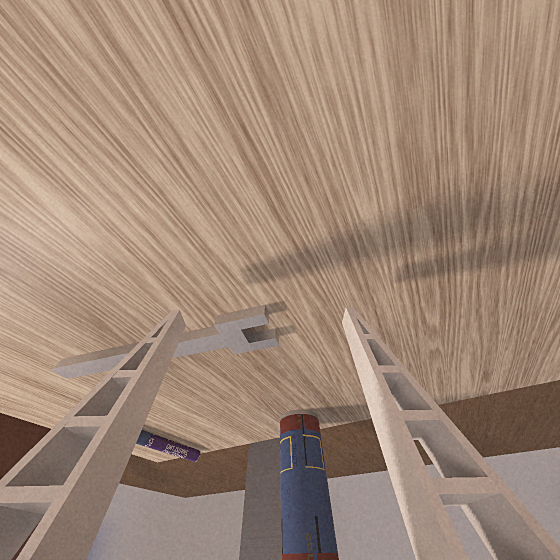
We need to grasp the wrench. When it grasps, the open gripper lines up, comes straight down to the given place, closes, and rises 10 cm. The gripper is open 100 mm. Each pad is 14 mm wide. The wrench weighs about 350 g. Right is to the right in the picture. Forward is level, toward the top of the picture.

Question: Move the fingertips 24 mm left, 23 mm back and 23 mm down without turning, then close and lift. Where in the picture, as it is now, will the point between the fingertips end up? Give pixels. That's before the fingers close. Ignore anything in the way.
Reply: [236, 316]

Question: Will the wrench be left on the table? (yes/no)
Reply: no

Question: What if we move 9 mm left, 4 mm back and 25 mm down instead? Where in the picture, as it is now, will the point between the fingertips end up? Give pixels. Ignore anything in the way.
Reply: [253, 295]

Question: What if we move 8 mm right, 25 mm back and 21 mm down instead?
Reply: [276, 319]

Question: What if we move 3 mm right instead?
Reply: [267, 316]

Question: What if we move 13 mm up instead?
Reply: [262, 333]

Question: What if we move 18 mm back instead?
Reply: [264, 335]

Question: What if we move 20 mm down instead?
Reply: [265, 295]
